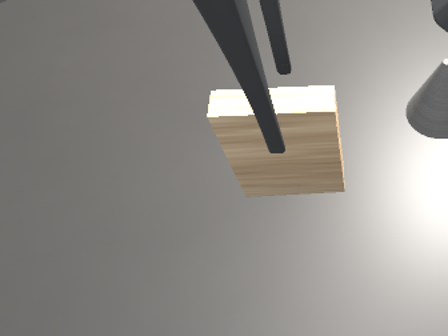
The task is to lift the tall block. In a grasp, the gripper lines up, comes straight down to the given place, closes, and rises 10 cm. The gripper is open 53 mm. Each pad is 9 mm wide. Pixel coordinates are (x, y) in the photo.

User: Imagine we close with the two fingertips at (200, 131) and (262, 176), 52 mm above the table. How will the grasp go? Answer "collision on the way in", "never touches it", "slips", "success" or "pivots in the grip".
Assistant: slips
